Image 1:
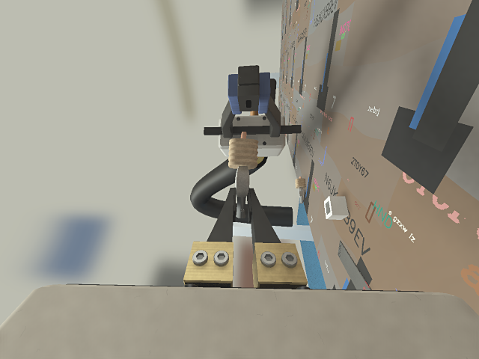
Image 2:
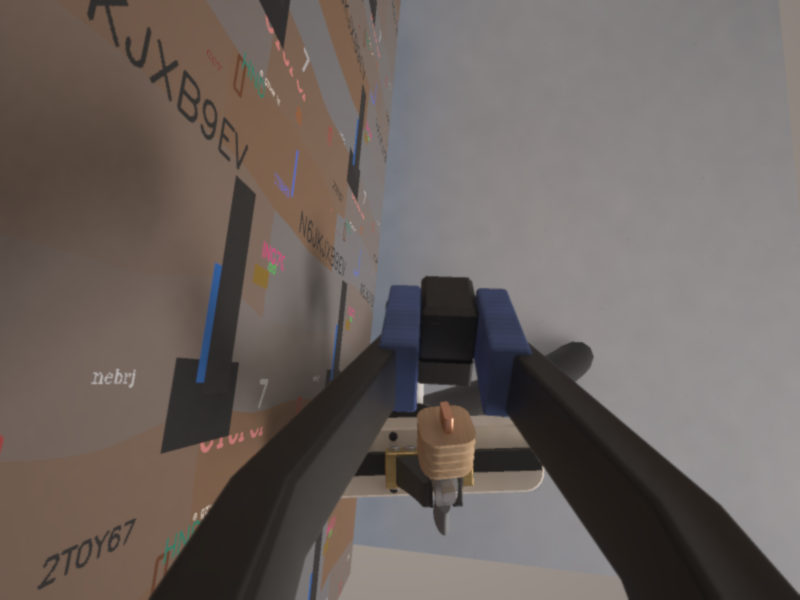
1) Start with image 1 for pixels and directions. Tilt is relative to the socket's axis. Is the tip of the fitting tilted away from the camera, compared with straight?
No

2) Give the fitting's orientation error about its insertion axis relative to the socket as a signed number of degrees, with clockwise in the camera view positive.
10°

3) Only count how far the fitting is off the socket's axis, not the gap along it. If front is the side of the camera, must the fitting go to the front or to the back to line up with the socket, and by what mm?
To the back, 7.1 mm.

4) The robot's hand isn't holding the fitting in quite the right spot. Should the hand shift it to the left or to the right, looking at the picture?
It should shift it to the right.

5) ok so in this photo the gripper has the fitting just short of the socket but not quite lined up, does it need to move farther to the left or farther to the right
farther to the right

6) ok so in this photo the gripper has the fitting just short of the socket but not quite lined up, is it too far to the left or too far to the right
too far to the left
